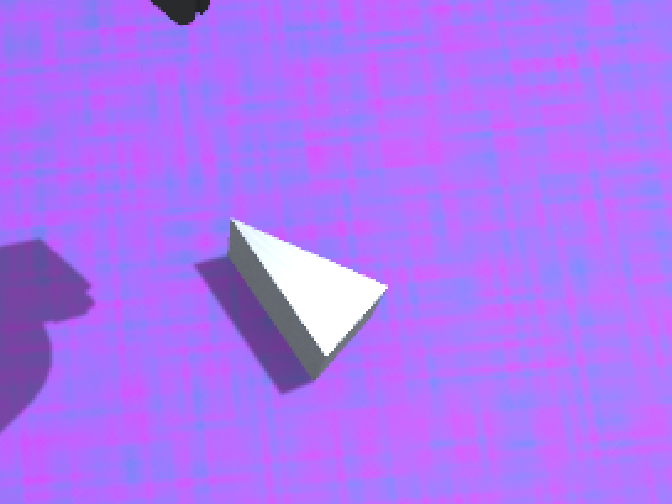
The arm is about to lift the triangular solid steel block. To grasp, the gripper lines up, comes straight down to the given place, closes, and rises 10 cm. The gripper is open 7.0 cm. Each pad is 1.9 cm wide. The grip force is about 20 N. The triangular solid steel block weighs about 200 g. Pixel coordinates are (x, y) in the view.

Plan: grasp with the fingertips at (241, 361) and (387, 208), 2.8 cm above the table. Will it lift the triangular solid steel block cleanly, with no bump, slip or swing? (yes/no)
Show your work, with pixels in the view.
Way in: clear.
The fingers overlap it by 0.3 cm from their tips.
Width at the pads: 2.4 cm
Once gripped, the pads press on it about 15° from head-on.
Weight: about 200 g
Center of mass: (308, 302), 0.0 cm horizontally from the middle of where it's gripped
The pads can hold that.
Answer: yes
